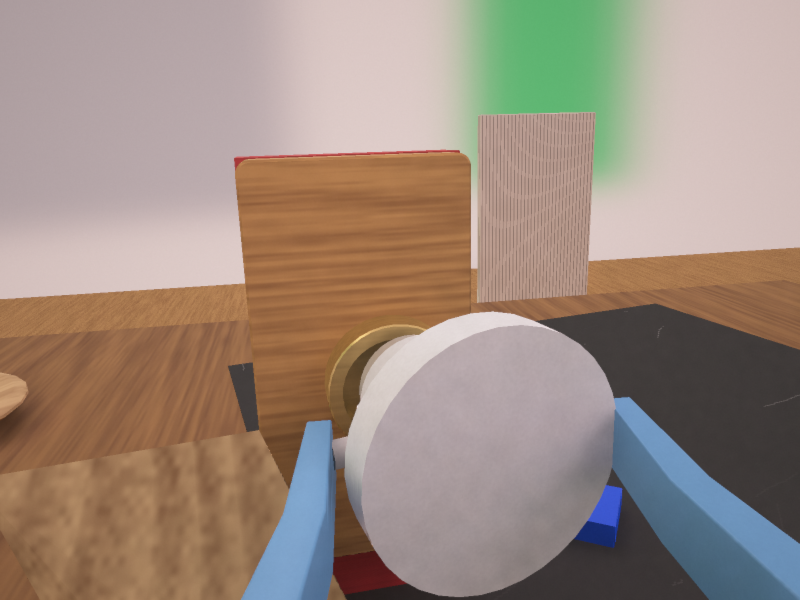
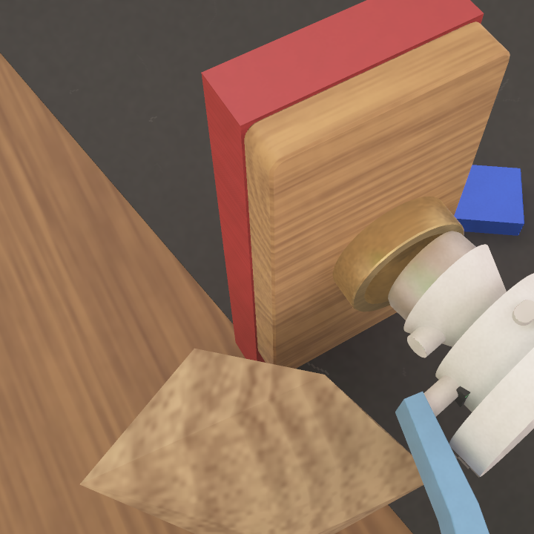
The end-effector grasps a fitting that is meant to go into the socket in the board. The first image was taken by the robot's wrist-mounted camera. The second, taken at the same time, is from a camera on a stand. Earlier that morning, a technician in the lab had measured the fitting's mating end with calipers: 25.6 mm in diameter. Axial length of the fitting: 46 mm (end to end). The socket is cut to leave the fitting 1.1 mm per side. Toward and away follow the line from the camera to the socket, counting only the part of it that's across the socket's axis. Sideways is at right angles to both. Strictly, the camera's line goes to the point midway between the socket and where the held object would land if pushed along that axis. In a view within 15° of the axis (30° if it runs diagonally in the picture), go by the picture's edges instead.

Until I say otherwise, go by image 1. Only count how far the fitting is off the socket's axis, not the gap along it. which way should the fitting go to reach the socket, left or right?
left
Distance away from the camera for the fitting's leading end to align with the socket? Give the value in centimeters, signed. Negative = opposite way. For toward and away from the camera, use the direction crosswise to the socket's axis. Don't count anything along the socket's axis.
0.18
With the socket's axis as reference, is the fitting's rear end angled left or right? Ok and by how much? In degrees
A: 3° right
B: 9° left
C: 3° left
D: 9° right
D
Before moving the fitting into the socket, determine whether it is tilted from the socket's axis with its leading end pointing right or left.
left
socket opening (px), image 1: (396, 390)
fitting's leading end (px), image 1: (406, 382)
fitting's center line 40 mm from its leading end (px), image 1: (485, 452)
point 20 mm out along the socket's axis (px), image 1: (414, 424)
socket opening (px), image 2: (409, 269)
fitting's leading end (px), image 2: (422, 267)
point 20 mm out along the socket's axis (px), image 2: (455, 330)
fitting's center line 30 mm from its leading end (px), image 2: (511, 349)
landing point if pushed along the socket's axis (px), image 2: (417, 260)
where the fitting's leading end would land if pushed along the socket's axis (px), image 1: (404, 378)
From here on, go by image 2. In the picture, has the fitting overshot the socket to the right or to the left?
It has overshot to the right.
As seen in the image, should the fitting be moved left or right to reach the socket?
Left
